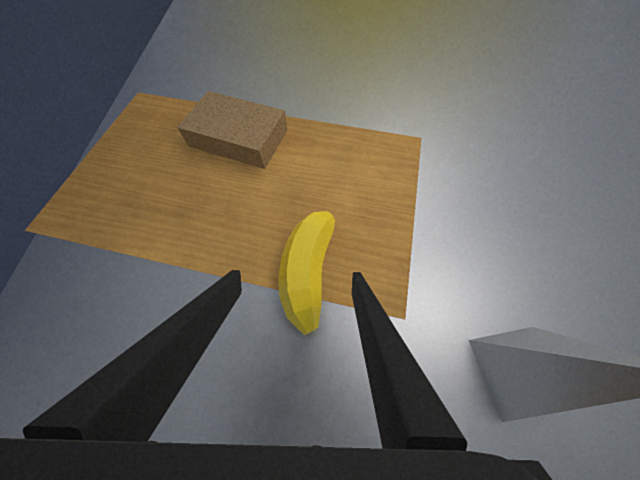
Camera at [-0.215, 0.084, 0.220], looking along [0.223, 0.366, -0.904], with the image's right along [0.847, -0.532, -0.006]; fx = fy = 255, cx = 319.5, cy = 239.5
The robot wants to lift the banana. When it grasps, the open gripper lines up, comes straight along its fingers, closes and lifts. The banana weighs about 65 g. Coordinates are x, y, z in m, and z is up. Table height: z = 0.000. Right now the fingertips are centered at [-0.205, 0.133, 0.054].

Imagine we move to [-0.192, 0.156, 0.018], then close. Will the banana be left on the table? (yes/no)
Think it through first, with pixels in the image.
Open fingertips: [255, 263] and [343, 265]
Their height above the table: 0.018 m
Way in: clear.
The fingers overlap it by 0.023 m from their tips.
Width at the pads: 0.035 m
Once gripped, the pads press on it about 5° from head-on.
Weight: about 65 g
Center of mass: [305, 262]
The pads can hold that.
Answer: no
